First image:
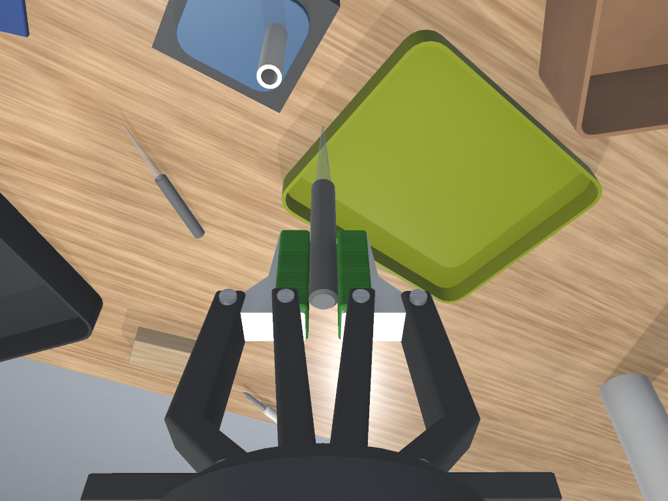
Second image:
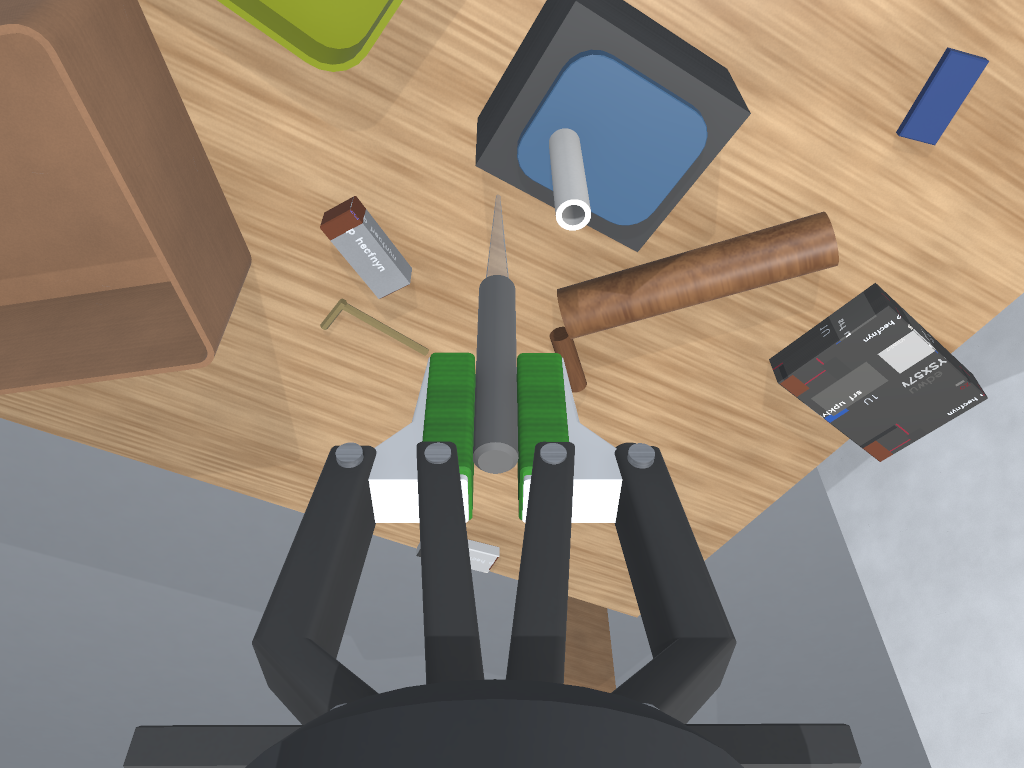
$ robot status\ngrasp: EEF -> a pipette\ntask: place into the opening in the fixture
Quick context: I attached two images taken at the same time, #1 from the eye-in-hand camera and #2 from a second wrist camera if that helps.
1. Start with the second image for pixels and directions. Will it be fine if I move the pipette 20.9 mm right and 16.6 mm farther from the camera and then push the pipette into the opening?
Yes. It's already straight, so go ahead.
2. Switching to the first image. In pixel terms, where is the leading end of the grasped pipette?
(322, 127)
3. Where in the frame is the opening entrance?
(269, 76)
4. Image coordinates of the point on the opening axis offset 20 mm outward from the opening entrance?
(265, 99)
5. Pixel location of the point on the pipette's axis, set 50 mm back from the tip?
(323, 200)
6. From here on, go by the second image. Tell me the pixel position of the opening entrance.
(573, 215)
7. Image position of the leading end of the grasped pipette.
(498, 196)
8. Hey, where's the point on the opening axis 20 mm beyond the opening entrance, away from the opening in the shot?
(578, 252)
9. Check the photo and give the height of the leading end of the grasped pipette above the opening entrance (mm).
15.3 mm
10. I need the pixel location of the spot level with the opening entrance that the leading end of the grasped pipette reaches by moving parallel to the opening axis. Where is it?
(498, 169)
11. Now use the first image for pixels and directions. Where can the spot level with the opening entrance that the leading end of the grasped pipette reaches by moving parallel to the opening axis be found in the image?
(323, 109)
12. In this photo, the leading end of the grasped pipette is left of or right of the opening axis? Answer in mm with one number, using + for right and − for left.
23.8
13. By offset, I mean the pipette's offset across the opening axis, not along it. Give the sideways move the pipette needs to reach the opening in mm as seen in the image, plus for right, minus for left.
-23.8 mm
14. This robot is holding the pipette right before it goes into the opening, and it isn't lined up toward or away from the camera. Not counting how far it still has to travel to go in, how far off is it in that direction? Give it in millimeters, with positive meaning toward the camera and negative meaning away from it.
-12.1 mm
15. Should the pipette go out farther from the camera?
No
